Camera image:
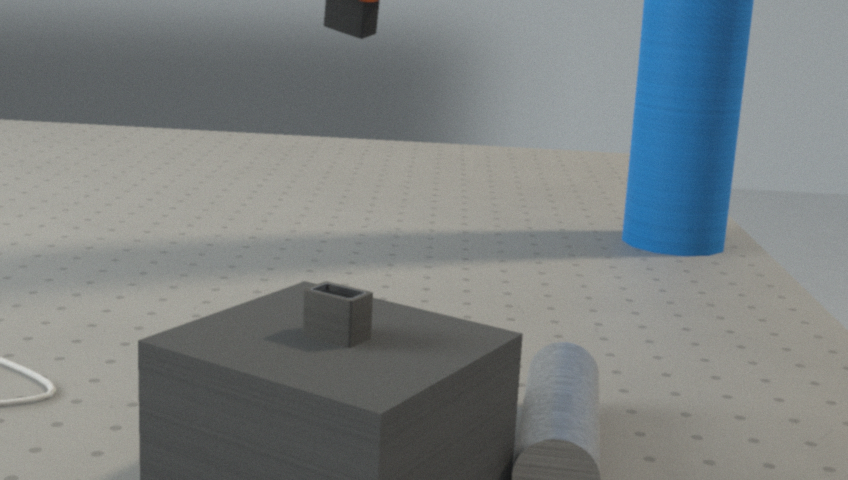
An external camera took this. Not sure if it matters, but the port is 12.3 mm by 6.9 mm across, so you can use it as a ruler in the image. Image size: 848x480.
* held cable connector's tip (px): (349, 30)
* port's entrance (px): (338, 291)
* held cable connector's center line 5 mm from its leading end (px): (351, 10)
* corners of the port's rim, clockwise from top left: (310, 289), (327, 283), (365, 292), (350, 298)
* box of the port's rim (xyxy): [310, 283, 365, 298]
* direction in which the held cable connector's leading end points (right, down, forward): [-0.12, 0.87, 0.47]
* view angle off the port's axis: 73°
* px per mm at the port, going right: 3.9

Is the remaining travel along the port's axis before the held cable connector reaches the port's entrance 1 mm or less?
no
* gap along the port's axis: 66 mm
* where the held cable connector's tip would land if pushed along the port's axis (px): (341, 289)

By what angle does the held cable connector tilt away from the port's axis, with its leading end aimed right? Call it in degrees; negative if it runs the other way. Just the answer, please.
-3

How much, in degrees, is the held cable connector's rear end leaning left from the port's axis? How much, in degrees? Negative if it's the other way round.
-3

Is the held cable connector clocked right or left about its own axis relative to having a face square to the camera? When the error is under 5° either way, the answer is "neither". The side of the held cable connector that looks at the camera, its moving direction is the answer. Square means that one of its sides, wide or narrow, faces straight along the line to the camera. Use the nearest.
left

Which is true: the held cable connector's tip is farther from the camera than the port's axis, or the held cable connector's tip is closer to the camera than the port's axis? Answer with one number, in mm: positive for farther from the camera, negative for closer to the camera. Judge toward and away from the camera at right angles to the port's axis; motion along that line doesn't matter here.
+1

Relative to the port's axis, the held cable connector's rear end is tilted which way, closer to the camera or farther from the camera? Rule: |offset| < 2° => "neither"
closer

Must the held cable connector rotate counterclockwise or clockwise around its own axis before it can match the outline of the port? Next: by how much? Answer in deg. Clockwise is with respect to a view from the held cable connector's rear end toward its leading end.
0°
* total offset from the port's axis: 1 mm
